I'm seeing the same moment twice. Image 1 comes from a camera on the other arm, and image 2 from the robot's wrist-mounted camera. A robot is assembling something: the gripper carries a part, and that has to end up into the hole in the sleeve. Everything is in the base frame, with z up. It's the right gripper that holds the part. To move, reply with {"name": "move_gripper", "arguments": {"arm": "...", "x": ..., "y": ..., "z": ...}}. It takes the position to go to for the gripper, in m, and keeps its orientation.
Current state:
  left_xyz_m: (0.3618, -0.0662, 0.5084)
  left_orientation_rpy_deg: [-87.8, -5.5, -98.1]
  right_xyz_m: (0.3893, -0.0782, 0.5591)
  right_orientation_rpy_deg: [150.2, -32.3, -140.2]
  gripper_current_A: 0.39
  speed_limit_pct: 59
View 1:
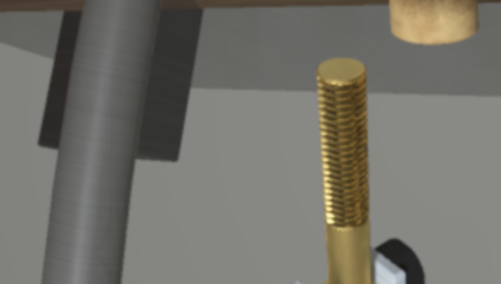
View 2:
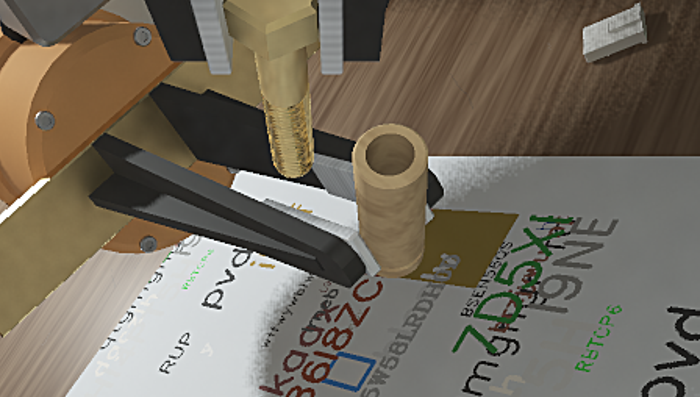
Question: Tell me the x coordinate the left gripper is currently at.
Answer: 0.3618
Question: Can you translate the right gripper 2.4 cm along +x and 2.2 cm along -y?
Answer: {"name": "move_gripper", "arguments": {"arm": "right", "x": 0.4133, "y": -0.1002, "z": 0.5591}}
